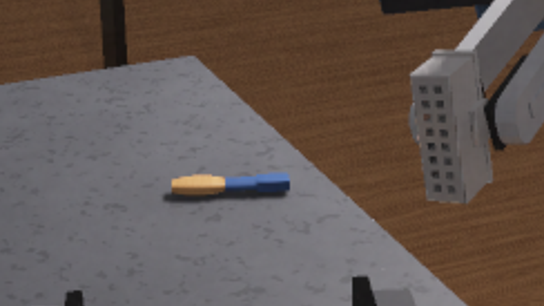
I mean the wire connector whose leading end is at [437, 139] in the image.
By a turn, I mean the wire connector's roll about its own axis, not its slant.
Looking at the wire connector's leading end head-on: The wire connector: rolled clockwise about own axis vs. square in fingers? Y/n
yes
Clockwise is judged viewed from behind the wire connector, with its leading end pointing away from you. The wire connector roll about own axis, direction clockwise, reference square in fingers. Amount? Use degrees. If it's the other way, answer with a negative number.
-4
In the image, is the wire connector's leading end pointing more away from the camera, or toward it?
toward
